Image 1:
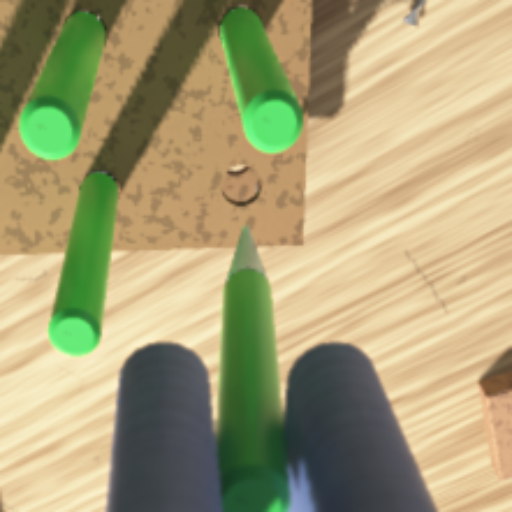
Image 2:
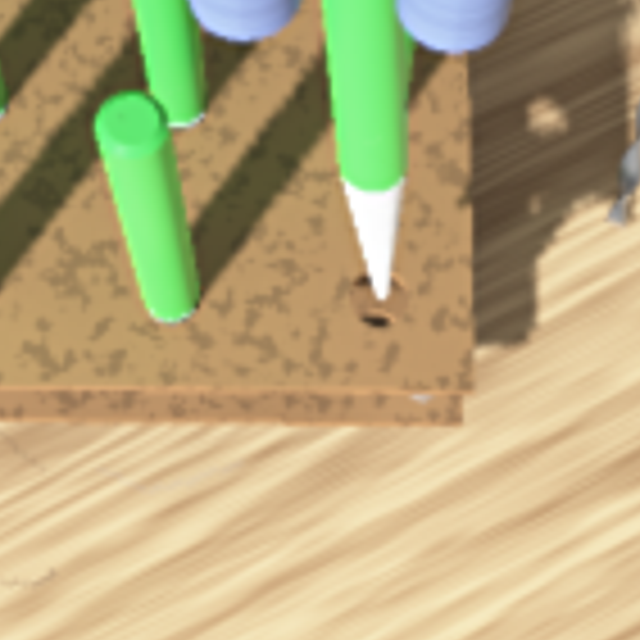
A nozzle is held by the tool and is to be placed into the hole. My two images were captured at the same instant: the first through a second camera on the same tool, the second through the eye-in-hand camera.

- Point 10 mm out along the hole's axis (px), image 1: [245, 203]
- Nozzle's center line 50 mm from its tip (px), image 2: [370, 103]
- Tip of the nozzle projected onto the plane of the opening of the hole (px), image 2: [378, 322]
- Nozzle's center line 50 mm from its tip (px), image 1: [247, 325]
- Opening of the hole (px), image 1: [241, 186]
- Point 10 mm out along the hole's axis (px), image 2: [382, 275]
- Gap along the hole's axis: 14 mm
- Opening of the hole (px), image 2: [379, 297]

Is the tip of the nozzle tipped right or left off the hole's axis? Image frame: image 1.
Right
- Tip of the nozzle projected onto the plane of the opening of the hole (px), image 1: [240, 203]

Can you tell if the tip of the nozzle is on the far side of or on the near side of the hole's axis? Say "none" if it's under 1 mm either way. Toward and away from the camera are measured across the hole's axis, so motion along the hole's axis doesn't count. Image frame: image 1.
Far side
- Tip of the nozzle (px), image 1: [245, 229]

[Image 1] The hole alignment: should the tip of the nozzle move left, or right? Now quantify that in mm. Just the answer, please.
Right, 1 mm
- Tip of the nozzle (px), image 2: [382, 292]

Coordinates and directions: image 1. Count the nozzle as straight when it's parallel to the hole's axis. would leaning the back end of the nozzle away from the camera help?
yes

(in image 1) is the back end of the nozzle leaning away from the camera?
no

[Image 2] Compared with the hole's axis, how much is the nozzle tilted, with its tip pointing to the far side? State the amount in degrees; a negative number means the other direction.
-5
